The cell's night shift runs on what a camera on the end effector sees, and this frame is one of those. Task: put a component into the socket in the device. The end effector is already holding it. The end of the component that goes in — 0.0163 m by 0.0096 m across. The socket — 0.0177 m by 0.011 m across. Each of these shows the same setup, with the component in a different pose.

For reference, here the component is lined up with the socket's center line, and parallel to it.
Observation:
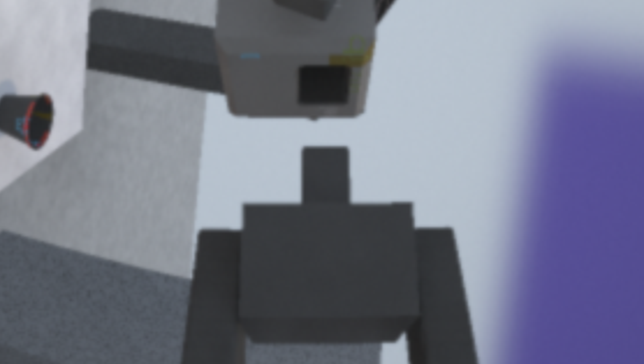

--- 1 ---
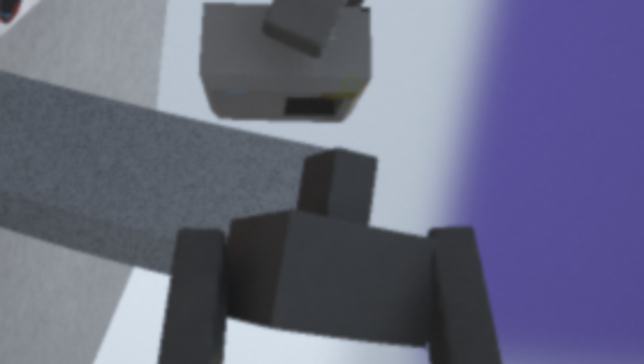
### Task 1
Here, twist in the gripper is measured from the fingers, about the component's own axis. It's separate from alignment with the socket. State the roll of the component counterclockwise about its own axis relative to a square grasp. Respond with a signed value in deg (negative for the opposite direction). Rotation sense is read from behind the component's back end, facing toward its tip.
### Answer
-24

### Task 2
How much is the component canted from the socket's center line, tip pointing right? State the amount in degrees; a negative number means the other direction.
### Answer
8

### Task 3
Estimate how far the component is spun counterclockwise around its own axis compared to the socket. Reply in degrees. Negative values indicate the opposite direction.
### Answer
-20

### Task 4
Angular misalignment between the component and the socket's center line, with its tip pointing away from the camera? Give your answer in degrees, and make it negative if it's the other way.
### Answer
4

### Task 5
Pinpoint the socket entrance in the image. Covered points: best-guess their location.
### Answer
(311, 107)

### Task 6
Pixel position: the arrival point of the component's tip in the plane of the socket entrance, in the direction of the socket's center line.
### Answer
(340, 104)

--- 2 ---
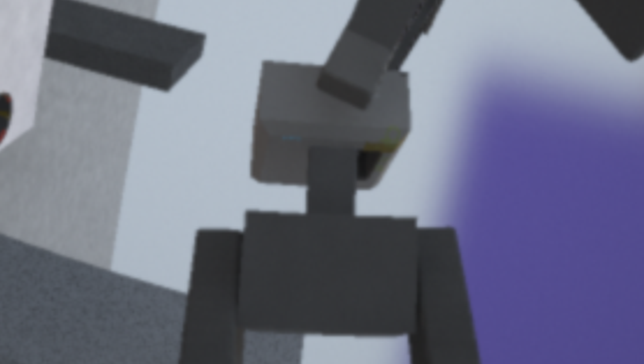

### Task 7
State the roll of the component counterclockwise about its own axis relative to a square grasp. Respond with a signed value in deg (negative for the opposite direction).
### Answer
0

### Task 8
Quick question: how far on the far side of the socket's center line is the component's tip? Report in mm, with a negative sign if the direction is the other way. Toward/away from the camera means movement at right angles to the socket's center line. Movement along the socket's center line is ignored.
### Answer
-19

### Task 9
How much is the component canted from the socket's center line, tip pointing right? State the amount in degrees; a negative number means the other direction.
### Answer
2

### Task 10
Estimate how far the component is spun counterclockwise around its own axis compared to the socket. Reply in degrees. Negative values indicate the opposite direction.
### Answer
7

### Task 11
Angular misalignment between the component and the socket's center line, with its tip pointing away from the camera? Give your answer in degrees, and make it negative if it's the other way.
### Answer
-7

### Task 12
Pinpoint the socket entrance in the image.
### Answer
(350, 165)

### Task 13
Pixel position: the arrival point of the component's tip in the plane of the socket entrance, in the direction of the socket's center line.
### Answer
(332, 130)

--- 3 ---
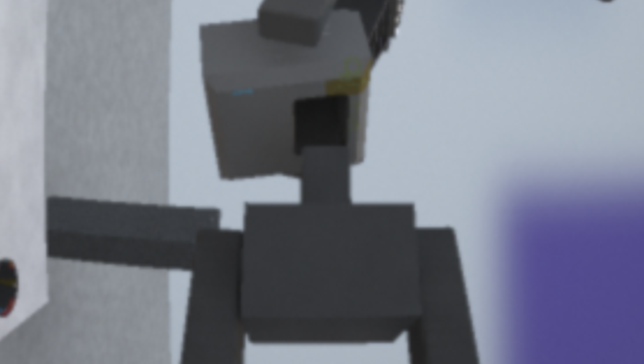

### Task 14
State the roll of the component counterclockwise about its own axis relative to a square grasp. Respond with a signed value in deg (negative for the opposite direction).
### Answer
-1

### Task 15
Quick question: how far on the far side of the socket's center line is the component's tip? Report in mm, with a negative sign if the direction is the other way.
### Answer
6

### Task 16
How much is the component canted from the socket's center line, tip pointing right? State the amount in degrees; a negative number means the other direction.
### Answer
10

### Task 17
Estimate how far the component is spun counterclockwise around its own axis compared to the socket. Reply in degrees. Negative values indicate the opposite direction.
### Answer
-1

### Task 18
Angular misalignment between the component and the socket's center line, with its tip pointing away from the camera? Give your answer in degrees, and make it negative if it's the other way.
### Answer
-13

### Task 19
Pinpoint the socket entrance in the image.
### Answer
(320, 125)

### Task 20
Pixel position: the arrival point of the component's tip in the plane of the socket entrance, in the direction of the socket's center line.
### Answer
(320, 143)

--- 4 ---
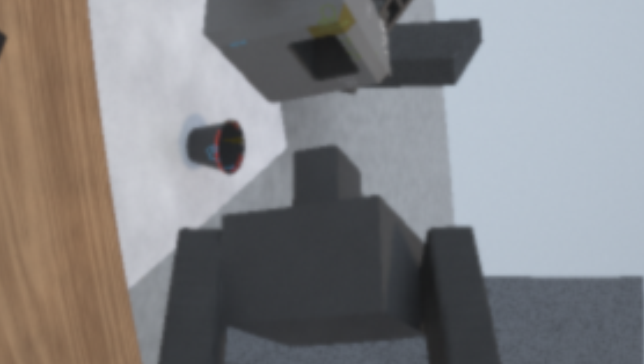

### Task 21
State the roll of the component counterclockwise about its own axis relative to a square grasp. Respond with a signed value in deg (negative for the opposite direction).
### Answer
22

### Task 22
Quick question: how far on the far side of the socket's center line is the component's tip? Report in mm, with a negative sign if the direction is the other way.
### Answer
0

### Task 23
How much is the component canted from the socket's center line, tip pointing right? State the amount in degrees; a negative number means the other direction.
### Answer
0

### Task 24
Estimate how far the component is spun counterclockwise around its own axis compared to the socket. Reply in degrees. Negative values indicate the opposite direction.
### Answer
0

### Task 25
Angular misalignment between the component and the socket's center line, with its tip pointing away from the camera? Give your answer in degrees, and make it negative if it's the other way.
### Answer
0

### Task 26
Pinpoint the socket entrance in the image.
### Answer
(324, 59)

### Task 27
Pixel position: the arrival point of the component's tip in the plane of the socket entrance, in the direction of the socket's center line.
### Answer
(326, 58)

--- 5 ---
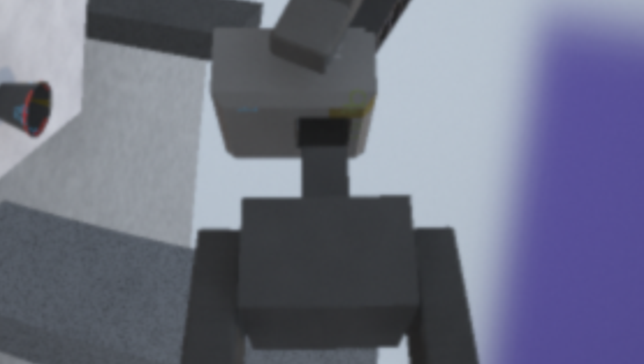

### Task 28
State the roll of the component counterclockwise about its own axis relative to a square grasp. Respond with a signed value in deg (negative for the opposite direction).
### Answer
1

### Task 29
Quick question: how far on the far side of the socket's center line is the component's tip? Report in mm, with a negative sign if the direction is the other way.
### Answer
0

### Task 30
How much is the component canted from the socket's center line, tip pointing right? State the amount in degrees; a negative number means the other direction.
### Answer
0

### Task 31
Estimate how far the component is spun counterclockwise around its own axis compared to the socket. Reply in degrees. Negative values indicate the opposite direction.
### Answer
1

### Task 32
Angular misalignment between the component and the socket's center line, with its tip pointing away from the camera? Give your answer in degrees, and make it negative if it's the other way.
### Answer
8

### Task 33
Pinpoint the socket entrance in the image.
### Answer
(322, 134)

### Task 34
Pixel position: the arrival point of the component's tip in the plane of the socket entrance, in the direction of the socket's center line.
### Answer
(323, 134)

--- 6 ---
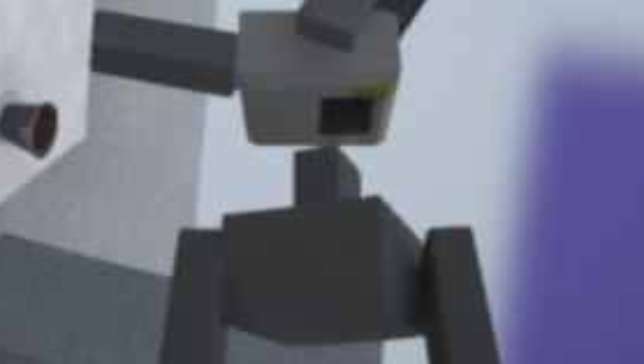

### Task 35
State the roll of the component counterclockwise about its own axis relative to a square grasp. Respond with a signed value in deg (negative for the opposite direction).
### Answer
22

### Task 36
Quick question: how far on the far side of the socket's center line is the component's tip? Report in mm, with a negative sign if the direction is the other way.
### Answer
-1

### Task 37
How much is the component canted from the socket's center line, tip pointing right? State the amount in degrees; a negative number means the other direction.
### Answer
0

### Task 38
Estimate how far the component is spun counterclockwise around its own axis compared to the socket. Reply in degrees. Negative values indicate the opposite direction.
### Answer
22

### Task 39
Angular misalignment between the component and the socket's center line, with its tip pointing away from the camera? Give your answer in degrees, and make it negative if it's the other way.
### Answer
0

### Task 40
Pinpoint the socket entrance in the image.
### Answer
(345, 117)

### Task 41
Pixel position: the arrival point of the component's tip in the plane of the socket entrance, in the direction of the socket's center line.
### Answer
(327, 115)

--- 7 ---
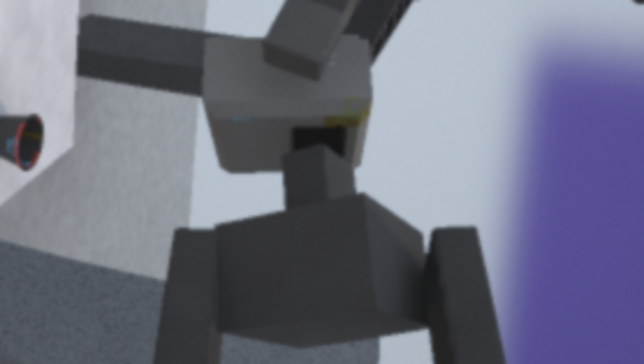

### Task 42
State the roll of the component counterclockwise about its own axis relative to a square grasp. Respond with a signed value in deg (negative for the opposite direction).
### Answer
27

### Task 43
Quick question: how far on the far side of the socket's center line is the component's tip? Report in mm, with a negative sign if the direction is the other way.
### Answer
0

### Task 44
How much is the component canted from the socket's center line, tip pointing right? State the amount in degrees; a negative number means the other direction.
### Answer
-3

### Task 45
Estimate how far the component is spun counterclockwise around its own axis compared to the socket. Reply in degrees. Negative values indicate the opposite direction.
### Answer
27

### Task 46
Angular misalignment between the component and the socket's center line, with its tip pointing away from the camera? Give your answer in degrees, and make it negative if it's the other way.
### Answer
0

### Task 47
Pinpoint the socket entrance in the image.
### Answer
(317, 144)

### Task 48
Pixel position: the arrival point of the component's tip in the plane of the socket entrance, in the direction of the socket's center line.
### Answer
(318, 145)
